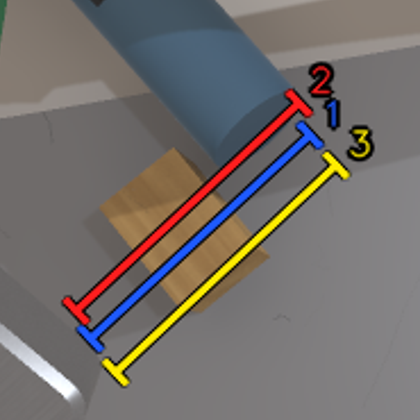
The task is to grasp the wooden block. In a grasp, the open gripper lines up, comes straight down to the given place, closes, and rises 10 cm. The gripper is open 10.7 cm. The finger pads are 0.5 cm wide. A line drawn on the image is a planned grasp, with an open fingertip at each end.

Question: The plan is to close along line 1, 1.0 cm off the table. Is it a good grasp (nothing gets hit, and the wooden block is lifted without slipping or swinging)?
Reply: Yes.
